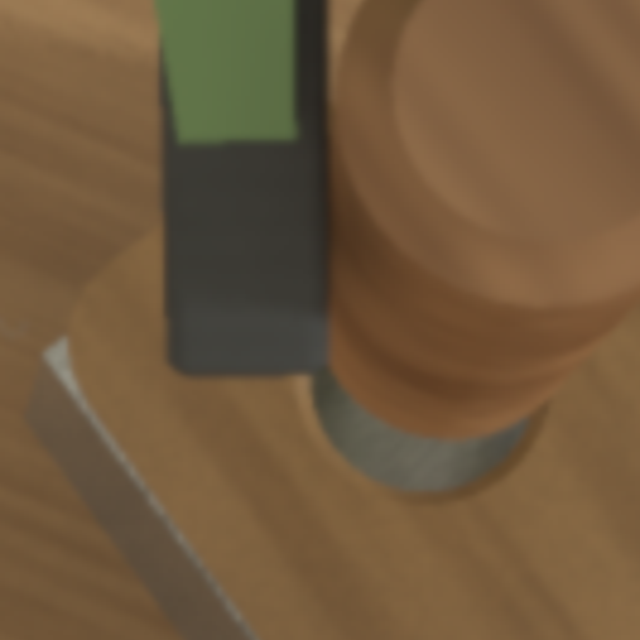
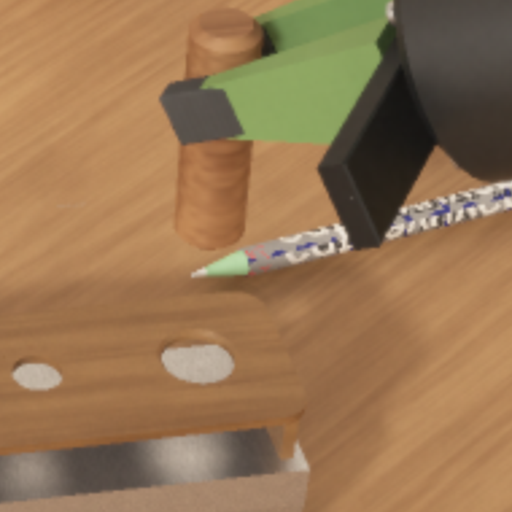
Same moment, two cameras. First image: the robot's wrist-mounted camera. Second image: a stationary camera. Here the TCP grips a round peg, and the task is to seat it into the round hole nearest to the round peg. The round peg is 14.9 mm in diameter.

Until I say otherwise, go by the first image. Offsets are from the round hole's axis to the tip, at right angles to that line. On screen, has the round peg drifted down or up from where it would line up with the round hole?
Down
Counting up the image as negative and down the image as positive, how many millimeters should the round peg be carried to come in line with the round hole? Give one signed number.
-1.0 mm
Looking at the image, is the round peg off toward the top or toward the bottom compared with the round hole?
It's off toward the bottom of the image.
